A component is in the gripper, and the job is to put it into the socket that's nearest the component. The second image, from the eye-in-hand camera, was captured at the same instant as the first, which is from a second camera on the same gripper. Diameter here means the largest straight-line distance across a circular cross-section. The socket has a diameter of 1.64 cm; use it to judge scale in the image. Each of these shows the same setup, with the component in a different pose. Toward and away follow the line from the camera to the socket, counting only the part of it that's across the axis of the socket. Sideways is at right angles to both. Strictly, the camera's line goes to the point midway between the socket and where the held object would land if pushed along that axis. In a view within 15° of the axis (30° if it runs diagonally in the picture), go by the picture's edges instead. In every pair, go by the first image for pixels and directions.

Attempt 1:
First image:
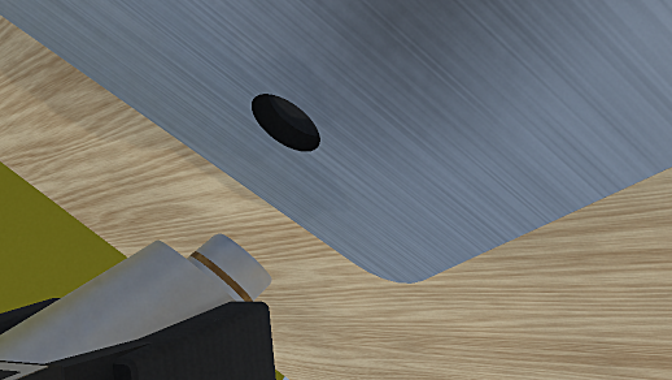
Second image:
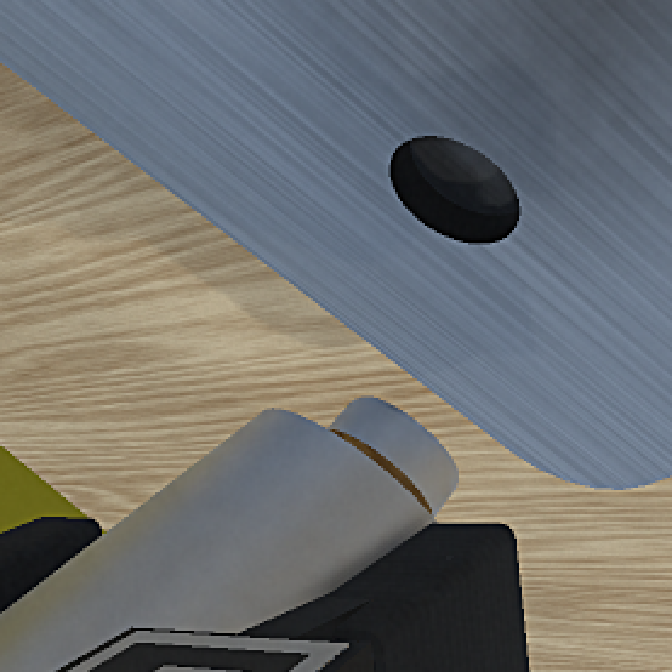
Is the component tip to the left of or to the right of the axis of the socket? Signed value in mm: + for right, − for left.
12
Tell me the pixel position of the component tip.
(245, 257)
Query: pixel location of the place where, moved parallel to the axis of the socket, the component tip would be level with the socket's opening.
(319, 170)

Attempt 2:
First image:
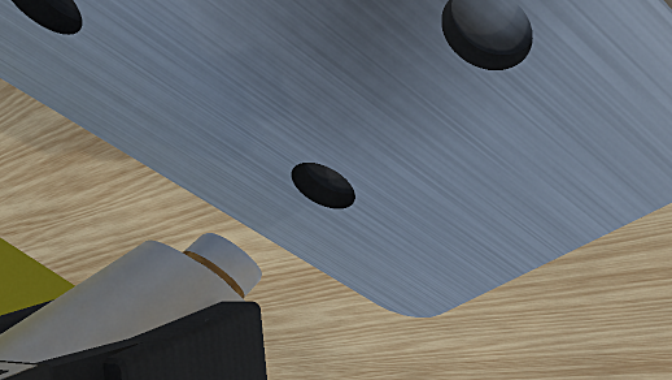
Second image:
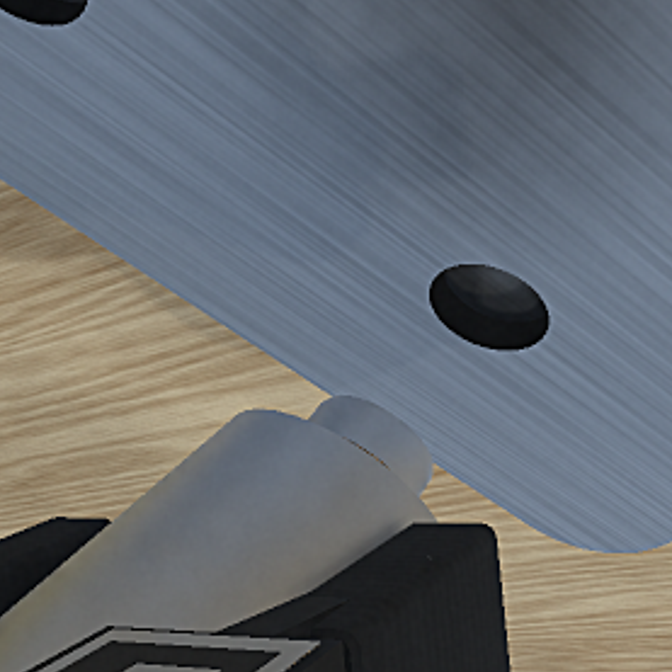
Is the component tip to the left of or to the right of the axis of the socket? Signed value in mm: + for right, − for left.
-7
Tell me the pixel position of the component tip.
(233, 255)
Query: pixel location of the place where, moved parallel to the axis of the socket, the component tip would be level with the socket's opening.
(302, 167)

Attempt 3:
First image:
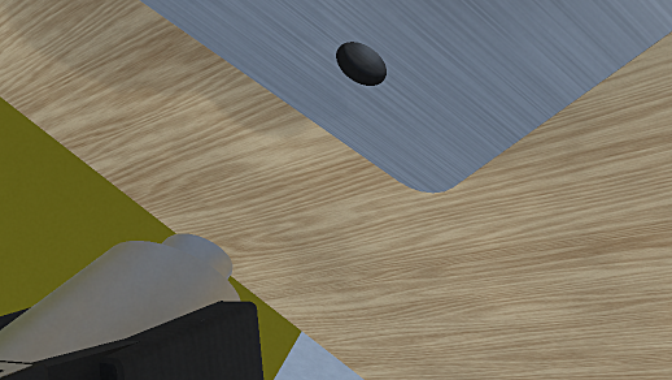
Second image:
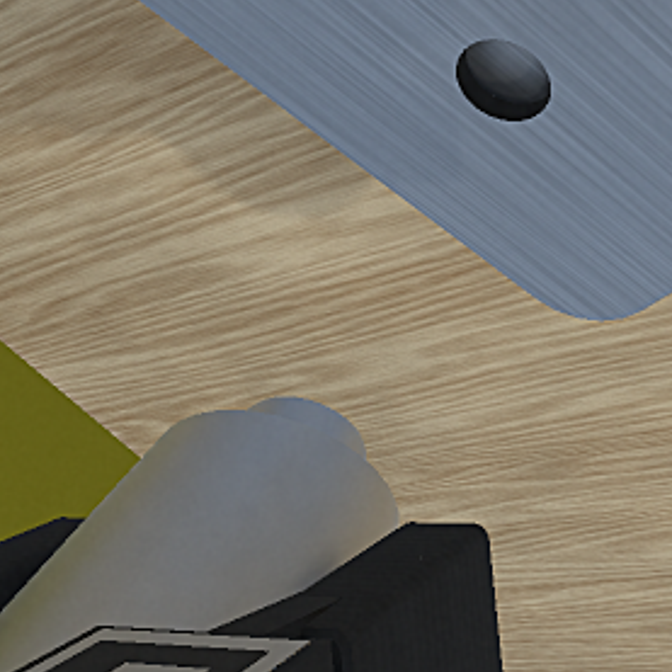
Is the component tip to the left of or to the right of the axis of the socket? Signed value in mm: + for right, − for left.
-1
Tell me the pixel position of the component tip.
(200, 255)
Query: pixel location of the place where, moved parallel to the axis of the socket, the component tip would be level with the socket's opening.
(358, 64)
